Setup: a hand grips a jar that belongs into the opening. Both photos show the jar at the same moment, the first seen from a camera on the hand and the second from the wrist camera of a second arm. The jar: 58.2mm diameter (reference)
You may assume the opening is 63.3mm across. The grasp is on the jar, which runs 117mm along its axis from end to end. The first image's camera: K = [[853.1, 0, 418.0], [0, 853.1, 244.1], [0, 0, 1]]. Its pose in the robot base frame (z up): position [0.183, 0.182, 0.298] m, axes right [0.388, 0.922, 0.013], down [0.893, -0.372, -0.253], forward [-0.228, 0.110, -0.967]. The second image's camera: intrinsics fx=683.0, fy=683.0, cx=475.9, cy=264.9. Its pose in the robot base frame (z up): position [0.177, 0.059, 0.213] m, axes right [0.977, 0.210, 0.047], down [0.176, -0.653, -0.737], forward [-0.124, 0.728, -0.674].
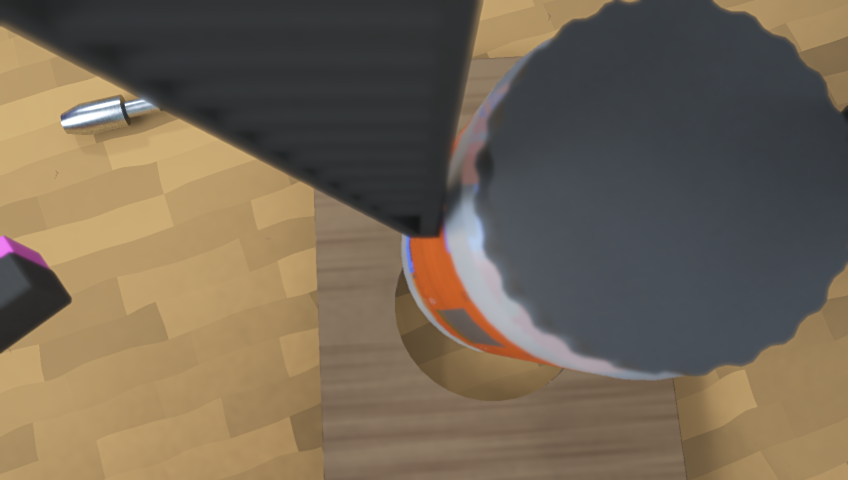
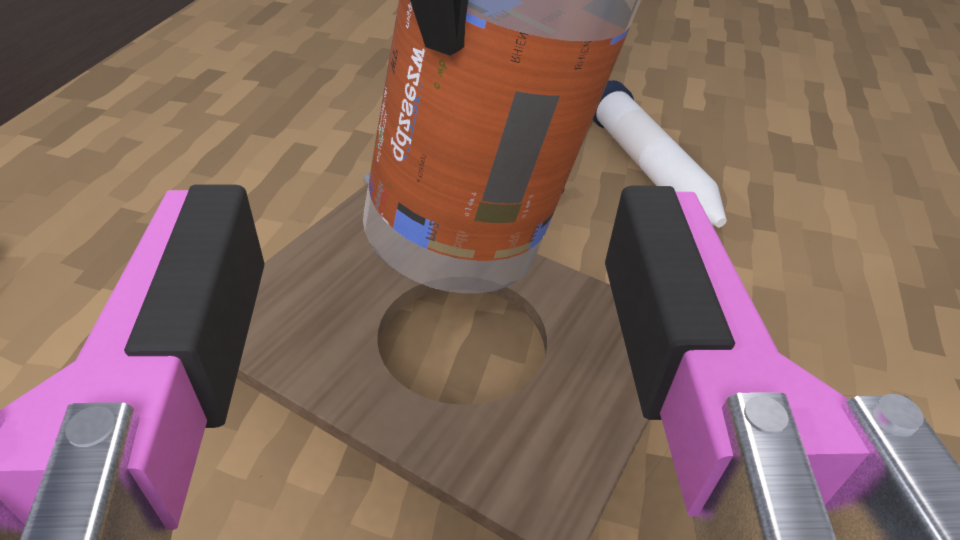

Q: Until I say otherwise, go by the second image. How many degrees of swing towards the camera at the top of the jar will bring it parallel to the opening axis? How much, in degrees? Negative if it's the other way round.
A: -1
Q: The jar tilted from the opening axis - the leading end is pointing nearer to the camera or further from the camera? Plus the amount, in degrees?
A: Further, 1 deg
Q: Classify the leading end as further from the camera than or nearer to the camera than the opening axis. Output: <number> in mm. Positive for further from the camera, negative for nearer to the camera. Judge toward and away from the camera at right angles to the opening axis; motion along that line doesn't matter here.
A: 3.4
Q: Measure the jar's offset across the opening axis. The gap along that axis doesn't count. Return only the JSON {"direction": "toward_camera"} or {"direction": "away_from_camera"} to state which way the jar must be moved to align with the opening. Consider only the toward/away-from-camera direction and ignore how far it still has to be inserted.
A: {"direction": "toward_camera"}
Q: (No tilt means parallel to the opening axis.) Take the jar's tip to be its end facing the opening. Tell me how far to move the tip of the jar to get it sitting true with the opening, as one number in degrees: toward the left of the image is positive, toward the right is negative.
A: -11°
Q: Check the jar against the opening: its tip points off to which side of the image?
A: Left
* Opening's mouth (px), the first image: (490, 303)
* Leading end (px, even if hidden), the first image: (504, 249)
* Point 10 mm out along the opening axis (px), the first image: (493, 298)
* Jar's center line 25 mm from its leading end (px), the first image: (525, 241)
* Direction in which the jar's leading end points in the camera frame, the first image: [-0.11, 0.09, 0.99]
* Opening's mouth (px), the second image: (462, 334)
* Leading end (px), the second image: (450, 233)
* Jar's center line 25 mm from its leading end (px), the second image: (467, 173)
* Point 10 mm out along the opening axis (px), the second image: (463, 316)
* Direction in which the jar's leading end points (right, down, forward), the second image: [-0.24, 0.71, 0.66]
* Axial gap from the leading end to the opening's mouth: 46.2 mm
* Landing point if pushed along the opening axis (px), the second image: (447, 327)
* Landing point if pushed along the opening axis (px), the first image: (488, 284)
